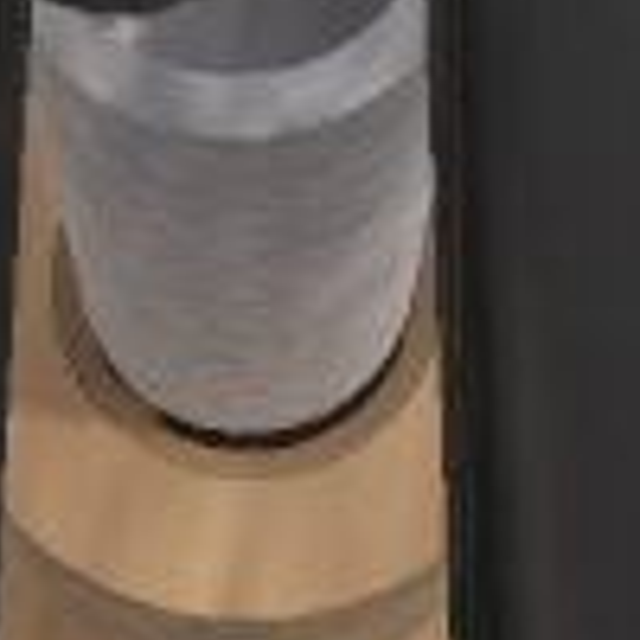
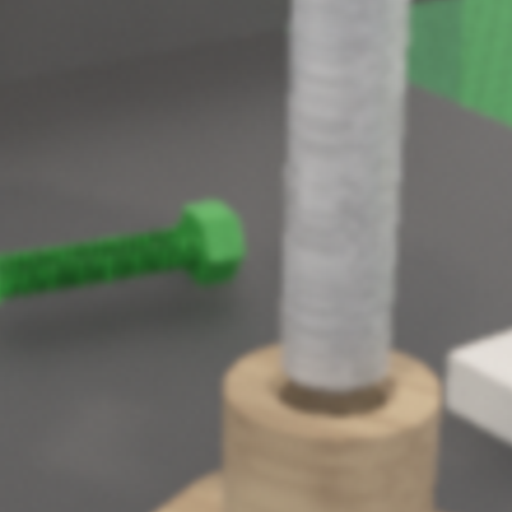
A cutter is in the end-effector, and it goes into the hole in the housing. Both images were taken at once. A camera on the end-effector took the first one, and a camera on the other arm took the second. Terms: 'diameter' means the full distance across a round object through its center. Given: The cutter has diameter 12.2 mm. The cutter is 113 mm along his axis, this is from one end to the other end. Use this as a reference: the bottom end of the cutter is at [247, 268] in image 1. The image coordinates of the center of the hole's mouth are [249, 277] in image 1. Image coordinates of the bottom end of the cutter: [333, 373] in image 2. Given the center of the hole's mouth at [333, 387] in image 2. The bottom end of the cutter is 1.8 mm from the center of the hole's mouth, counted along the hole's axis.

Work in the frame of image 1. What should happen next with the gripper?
It's lined up and straight, so guide it straight in.
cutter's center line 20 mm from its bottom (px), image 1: [244, 151]
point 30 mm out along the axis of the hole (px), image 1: [244, 92]
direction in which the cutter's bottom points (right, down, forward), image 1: [0.00, 0.37, 0.93]
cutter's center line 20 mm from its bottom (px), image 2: [341, 209]
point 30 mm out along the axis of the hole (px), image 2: [344, 139]
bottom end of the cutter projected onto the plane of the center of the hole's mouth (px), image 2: [333, 387]
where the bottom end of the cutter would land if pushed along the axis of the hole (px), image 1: [247, 277]
